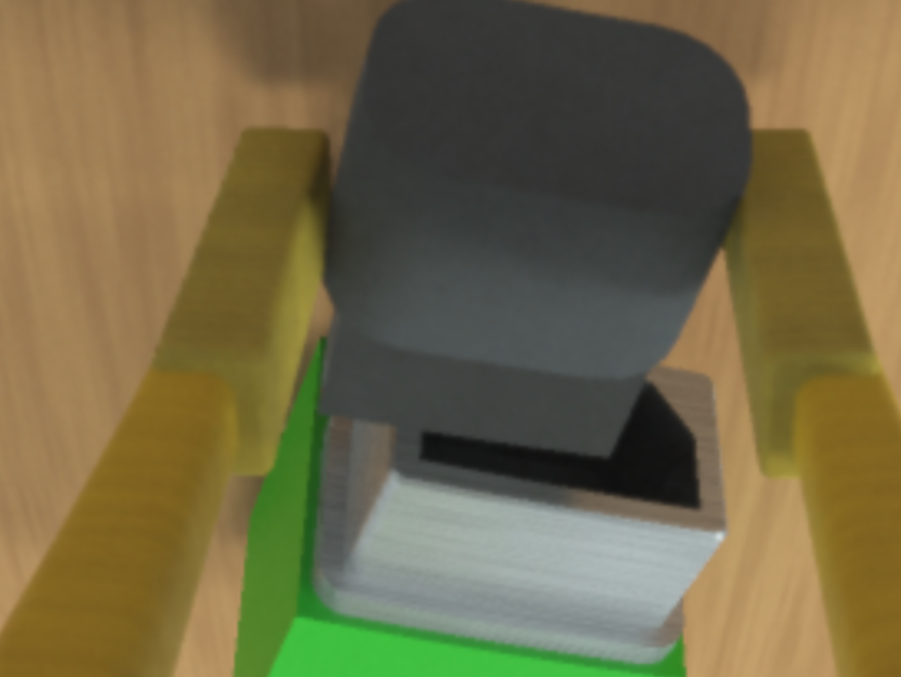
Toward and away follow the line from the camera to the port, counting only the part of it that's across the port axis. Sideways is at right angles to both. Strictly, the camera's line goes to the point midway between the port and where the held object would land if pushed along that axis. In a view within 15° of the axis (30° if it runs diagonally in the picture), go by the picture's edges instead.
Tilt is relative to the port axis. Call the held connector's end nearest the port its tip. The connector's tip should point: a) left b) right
a
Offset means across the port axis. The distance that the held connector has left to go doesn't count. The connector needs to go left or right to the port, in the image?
Right
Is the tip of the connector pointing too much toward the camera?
No
